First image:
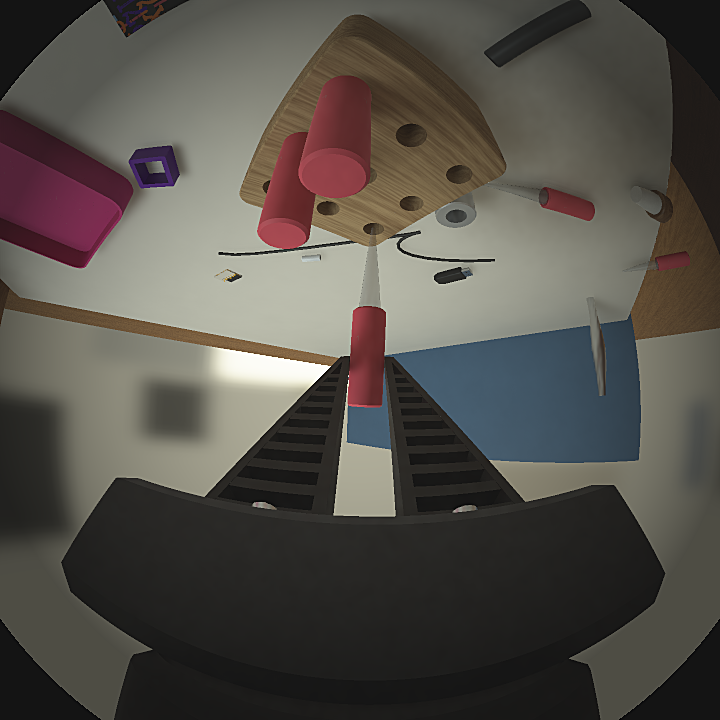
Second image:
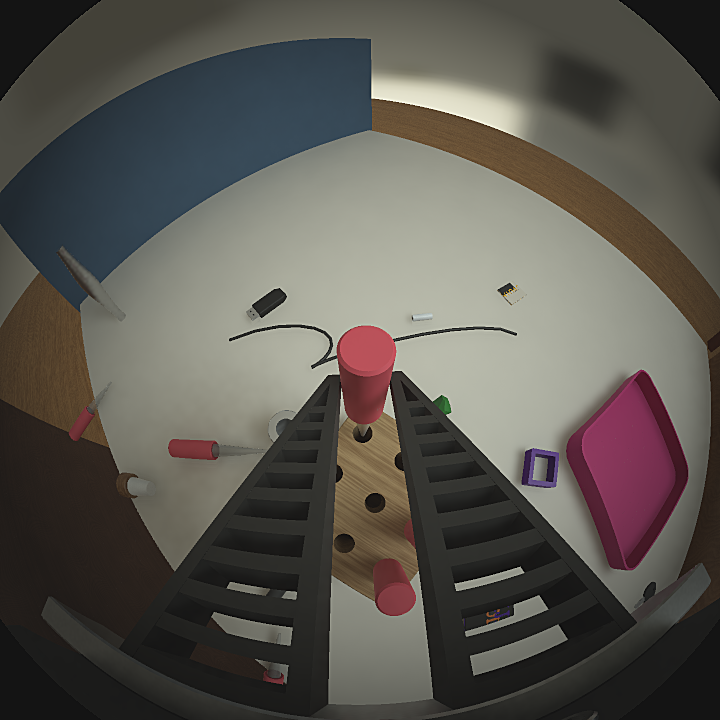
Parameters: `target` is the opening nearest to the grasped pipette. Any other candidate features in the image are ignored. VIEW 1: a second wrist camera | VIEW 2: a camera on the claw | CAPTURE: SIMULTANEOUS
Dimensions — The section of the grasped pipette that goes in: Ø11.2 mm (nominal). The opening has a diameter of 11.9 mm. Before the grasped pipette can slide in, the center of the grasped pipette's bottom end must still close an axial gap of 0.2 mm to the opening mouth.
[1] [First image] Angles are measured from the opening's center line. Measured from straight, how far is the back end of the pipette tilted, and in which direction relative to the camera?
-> 2.2°, away from the camera
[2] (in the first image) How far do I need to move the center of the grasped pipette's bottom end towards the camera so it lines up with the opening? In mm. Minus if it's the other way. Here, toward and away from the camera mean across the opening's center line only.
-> -1
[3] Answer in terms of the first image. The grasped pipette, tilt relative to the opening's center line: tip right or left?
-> right
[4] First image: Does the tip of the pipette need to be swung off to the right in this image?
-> No.
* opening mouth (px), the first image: (373, 229)
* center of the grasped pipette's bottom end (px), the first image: (373, 228)
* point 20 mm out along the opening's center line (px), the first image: (373, 258)
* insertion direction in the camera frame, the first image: [0.03, -0.99, 0.17]
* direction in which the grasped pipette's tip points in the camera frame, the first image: [0.06, -0.99, 0.13]
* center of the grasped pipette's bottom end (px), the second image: (362, 434)
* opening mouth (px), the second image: (362, 433)
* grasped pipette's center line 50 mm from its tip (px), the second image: (364, 405)
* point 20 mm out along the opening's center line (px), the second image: (362, 425)
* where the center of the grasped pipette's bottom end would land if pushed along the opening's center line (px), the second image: (362, 434)
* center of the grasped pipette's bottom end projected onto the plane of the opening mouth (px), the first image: (373, 228)
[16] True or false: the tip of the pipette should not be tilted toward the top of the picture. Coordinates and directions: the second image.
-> False
